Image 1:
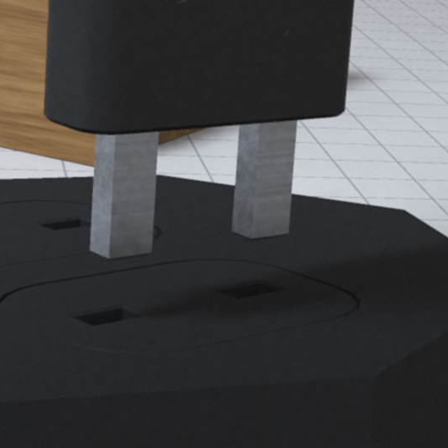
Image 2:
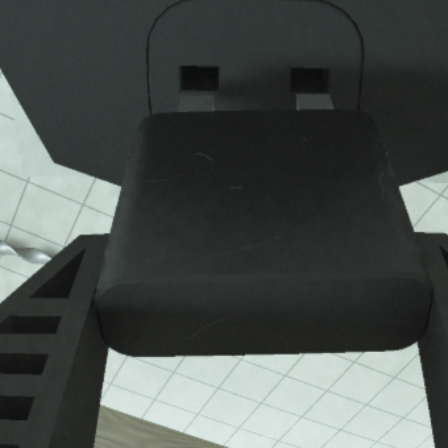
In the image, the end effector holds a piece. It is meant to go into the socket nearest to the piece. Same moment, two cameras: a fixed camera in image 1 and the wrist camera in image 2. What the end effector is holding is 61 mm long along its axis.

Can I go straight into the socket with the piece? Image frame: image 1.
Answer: No. Swing the piece's tail end 3° left, pivoting on its leading end. Move the piece 1 mm left and 1 mm away from the camera. Then push it straight in.
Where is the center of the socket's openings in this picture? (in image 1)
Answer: (181, 301)
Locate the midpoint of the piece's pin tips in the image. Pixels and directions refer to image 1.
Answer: (192, 245)
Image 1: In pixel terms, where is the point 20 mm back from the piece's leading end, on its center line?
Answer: (202, 89)
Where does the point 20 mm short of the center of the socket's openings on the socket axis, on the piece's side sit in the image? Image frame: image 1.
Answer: (183, 147)
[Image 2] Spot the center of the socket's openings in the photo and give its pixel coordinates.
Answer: (254, 79)
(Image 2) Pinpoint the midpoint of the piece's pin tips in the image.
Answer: (255, 103)
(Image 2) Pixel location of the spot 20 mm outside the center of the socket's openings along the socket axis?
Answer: (253, 118)
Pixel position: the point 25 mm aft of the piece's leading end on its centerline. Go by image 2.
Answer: (258, 167)
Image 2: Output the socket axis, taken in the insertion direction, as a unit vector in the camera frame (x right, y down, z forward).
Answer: [-0.02, -0.61, 0.79]
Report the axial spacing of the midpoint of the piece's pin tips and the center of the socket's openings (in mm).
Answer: 8
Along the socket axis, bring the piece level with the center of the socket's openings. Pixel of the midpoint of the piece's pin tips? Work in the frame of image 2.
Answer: (255, 88)
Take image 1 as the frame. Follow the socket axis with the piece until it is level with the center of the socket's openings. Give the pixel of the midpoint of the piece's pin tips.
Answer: (191, 304)
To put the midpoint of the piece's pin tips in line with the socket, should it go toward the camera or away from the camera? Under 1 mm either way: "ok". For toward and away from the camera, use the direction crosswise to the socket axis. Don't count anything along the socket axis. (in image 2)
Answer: Toward
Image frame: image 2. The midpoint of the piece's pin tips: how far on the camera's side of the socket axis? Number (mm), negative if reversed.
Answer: -2
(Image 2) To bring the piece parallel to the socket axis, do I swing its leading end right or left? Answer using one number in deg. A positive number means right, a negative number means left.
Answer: 1
